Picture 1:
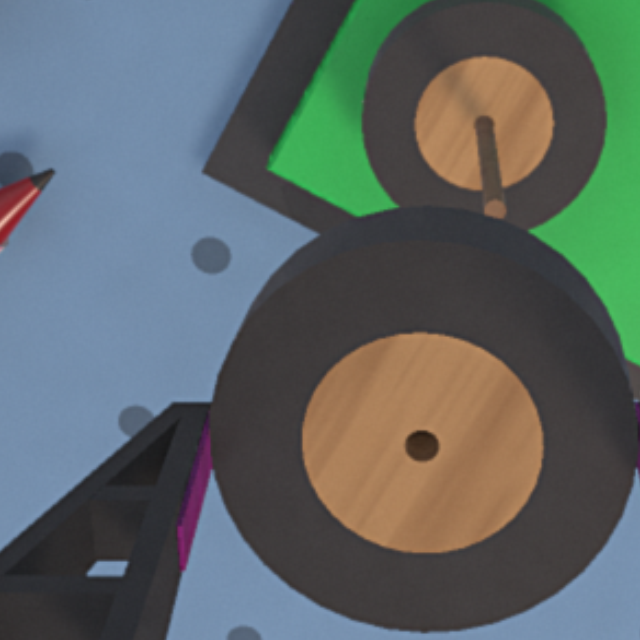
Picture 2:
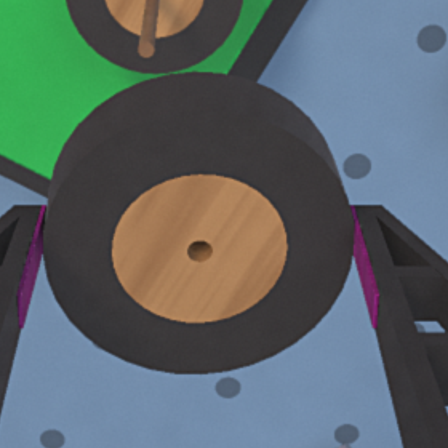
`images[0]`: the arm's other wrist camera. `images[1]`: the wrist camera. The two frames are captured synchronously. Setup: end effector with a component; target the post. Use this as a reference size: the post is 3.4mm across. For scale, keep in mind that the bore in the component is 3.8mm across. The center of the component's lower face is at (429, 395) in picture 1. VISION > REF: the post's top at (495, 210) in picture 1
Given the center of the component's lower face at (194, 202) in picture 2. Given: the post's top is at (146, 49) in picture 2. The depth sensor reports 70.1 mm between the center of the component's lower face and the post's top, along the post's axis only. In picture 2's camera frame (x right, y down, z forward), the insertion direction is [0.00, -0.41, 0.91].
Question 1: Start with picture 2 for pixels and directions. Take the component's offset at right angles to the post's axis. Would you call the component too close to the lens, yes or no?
No
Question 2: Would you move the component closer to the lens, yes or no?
Yes
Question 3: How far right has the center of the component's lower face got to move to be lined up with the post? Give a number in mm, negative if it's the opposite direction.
-11
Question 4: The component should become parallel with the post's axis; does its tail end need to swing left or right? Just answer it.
left
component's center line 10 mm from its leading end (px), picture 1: (424, 430)
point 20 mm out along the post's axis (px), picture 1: (500, 255)
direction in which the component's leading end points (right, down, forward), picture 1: [0.06, -0.34, 0.94]
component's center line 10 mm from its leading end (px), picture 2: (198, 236)
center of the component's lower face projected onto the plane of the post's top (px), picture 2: (195, 58)
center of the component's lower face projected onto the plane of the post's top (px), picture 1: (427, 199)
